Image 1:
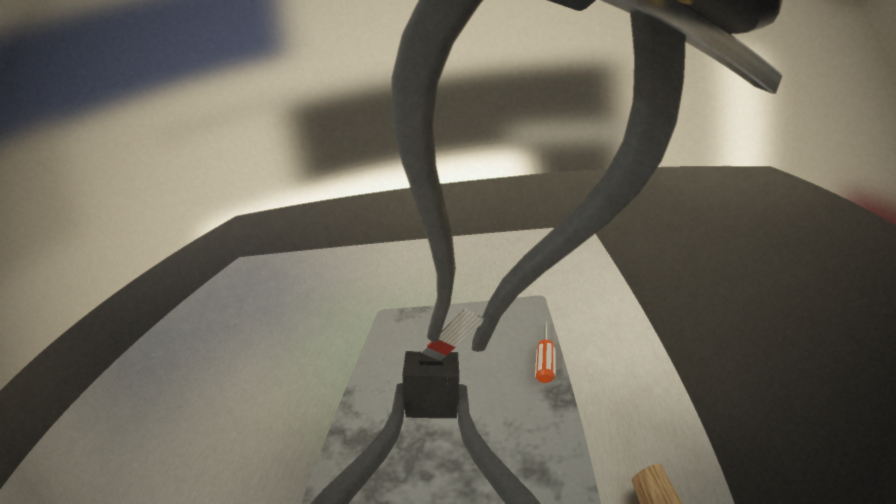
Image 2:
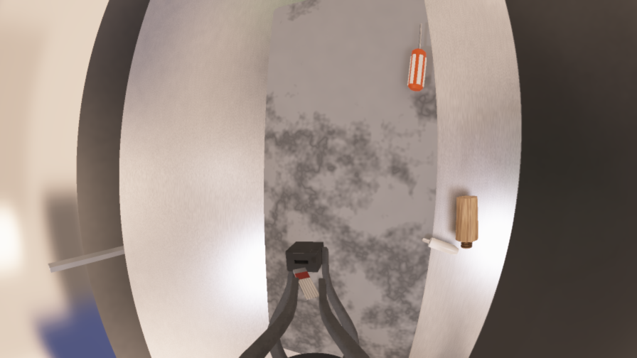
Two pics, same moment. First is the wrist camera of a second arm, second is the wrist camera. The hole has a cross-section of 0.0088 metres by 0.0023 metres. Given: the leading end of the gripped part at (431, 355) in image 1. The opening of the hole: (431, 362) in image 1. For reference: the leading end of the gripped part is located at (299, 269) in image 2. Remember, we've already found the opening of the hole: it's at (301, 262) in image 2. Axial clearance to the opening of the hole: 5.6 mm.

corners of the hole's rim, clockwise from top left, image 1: (419, 360), (443, 360), (443, 365), (418, 364)
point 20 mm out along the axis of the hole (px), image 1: (431, 317)
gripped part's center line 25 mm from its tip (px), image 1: (472, 317)
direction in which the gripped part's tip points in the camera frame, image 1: [-0.52, 0.65, 0.55]
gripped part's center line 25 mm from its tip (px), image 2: (312, 295)
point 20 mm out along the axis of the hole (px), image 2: (291, 274)
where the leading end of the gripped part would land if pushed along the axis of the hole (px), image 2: (301, 266)
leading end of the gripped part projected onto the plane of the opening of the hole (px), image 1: (431, 367)

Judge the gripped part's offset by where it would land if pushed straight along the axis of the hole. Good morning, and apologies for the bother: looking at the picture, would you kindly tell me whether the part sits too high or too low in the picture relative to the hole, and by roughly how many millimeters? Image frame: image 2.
Too low, by 2.6 mm

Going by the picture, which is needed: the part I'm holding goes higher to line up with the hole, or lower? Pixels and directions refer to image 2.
higher

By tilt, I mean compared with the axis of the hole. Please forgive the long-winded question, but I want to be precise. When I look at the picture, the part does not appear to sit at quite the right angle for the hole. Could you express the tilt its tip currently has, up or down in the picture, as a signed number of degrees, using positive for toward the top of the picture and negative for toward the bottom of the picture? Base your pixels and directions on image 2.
+13°

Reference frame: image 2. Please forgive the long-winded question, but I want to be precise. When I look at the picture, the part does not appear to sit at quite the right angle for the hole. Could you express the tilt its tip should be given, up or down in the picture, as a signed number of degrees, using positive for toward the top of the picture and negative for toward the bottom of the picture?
-13°

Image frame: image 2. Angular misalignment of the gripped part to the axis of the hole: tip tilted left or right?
left

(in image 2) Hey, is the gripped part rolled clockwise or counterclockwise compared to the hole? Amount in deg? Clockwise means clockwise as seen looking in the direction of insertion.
clockwise, 2°

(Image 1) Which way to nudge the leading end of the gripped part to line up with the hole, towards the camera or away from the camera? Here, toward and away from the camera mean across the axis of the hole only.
away
